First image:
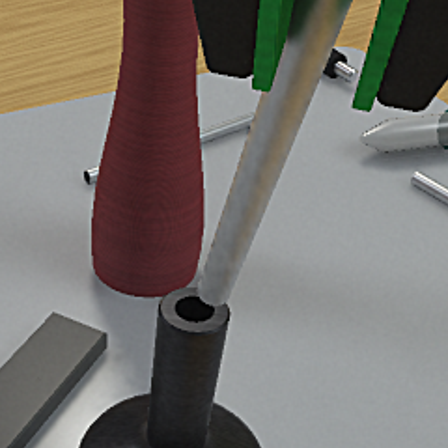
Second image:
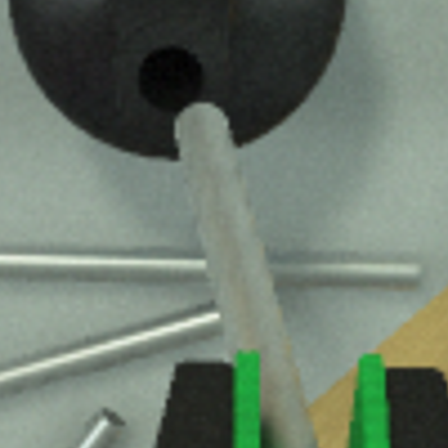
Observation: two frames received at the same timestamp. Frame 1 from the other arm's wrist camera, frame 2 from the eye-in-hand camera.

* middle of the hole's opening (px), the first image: (194, 309)
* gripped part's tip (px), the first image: (213, 291)
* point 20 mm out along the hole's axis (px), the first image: (211, 193)
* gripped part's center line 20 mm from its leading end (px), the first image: (248, 199)
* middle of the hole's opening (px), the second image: (170, 79)
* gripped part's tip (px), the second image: (200, 126)
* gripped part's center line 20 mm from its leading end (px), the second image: (233, 251)
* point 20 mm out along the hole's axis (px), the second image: (167, 134)
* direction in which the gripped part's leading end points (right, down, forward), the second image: [-0.11, -0.65, 0.75]
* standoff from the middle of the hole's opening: 0.65 cm
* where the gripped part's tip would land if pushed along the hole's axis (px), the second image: (200, 109)
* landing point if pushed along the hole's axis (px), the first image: (208, 324)
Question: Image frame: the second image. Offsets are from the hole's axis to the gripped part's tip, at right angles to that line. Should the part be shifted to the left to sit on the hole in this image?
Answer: Yes
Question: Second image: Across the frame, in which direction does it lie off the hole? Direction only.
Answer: right
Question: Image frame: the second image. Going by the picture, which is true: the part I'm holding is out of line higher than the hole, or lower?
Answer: lower
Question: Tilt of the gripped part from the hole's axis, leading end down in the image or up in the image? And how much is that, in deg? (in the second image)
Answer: 16° up
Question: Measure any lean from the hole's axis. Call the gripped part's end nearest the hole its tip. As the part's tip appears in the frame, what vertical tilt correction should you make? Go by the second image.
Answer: Tip tilted down
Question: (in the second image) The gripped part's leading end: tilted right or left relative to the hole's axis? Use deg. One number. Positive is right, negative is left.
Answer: -8
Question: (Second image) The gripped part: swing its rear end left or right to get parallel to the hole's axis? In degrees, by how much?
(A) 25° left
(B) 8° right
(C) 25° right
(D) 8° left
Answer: D
